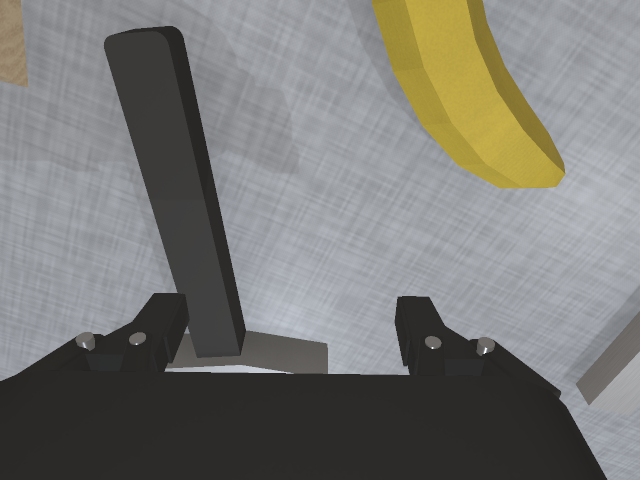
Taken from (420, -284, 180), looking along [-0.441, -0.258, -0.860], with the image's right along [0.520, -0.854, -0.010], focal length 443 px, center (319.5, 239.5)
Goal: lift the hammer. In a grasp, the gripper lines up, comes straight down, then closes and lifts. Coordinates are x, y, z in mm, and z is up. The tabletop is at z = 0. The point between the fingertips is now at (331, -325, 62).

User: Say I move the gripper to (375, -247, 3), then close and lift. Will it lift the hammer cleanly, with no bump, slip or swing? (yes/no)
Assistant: no

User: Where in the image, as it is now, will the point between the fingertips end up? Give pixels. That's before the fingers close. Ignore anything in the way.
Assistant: (173, 37)

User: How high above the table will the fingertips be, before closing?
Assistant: 3 mm
